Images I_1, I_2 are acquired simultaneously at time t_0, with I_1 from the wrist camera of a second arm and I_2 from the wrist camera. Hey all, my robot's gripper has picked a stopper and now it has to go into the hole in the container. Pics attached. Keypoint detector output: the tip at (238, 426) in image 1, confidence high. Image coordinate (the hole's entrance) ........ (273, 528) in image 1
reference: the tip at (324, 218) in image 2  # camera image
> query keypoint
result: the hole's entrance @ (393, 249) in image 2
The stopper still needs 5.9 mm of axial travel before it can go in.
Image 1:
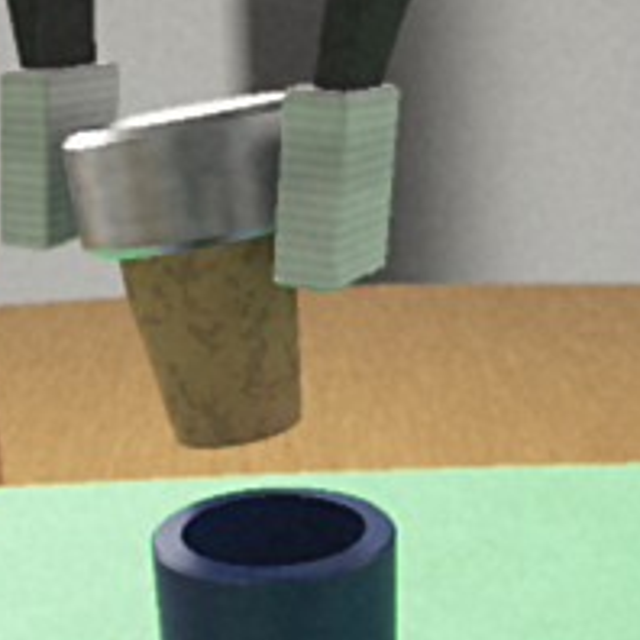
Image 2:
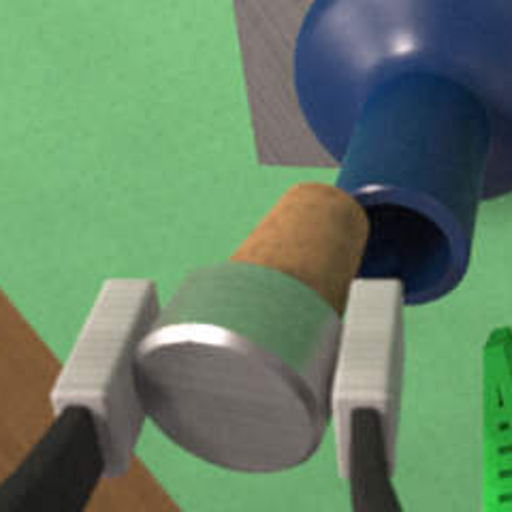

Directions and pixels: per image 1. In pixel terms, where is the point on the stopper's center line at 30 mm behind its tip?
(184, 127)
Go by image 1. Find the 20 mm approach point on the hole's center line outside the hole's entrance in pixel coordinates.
(263, 316)
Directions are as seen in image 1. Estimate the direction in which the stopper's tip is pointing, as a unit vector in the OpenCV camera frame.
[0.15, 0.89, 0.43]
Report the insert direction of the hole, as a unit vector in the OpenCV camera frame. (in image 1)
[0.02, 0.89, 0.45]
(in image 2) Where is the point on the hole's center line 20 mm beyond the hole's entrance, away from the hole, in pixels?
(364, 356)
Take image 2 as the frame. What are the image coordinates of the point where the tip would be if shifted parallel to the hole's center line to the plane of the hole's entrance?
(334, 191)
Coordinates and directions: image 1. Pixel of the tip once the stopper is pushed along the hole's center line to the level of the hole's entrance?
(241, 482)
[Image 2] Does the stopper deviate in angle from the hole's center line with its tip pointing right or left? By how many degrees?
Right, 6°
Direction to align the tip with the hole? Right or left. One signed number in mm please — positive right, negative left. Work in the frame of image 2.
10.7
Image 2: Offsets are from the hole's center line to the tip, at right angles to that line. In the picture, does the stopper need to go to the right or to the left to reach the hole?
It needs to go to the right.
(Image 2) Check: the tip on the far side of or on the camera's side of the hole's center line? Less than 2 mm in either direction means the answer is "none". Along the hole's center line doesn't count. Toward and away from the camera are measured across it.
Camera's side
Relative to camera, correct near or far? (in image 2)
Far
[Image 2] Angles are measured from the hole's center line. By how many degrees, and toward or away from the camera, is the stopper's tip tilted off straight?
4 degrees, toward the camera.
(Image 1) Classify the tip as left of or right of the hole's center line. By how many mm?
Left, 2.8 mm
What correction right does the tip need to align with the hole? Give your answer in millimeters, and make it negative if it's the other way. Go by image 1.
2.8
